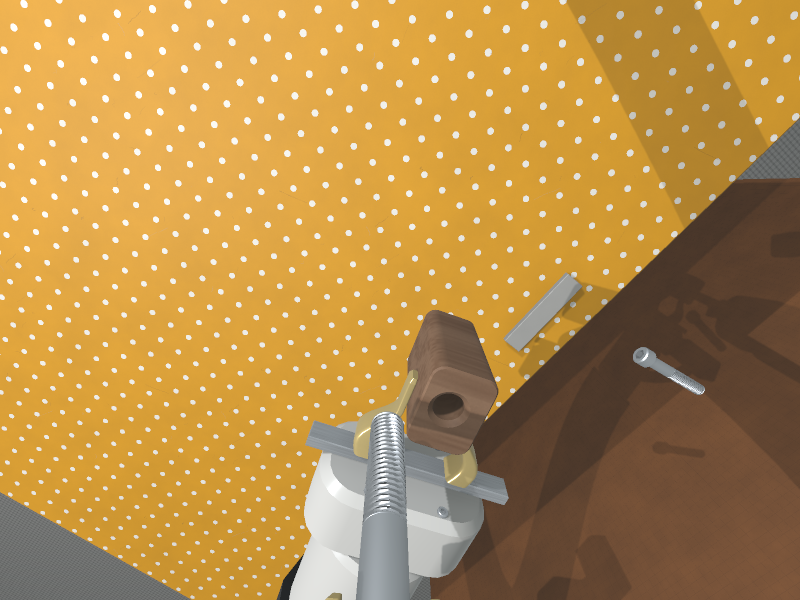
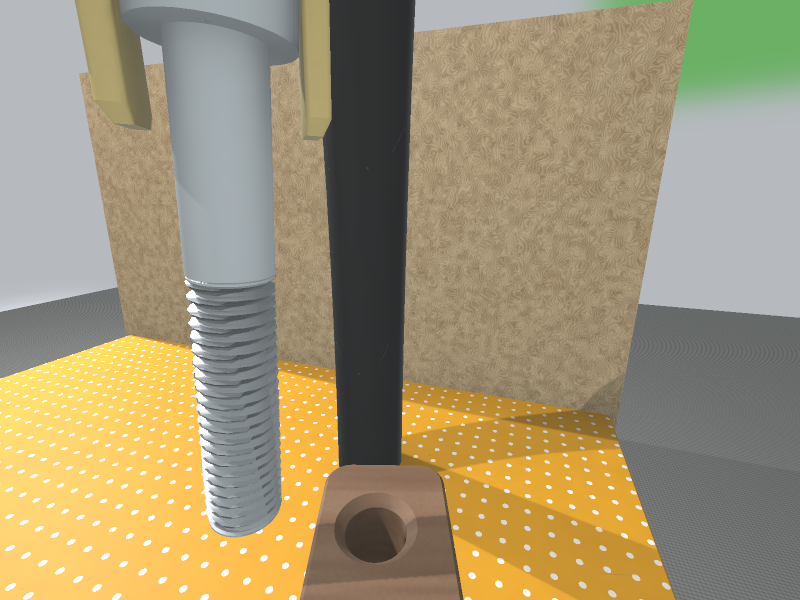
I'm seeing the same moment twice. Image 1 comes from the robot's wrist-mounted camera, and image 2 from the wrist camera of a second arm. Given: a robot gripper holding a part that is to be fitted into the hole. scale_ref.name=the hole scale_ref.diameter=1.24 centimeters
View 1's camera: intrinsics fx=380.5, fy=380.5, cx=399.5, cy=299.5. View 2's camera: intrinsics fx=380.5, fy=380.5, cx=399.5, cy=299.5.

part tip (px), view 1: [387, 424]
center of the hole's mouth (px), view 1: [448, 410]
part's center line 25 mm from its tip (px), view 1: [386, 478]
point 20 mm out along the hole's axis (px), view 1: [454, 446]
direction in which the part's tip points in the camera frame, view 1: [-0.01, -0.34, 0.94]
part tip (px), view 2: [245, 509]
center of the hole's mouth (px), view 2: [376, 525]
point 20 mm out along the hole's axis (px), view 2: [377, 441]
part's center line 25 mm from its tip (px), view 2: [238, 379]
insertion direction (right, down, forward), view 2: [-0.03, 0.95, 0.31]
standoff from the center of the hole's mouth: 10.8 mm
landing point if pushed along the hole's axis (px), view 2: [251, 555]
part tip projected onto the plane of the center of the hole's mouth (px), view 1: [389, 406]
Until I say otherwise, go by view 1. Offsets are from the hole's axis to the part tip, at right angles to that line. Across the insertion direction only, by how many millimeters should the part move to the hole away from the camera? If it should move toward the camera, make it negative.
+2.3 mm
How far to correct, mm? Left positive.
-23.0 mm
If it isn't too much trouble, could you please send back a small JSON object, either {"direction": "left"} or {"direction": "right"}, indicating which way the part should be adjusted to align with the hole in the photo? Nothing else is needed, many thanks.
{"direction": "right"}
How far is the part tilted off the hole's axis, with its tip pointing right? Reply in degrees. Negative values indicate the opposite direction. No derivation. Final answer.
-2.4
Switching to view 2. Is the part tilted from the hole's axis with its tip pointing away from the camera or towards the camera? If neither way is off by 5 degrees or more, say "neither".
neither
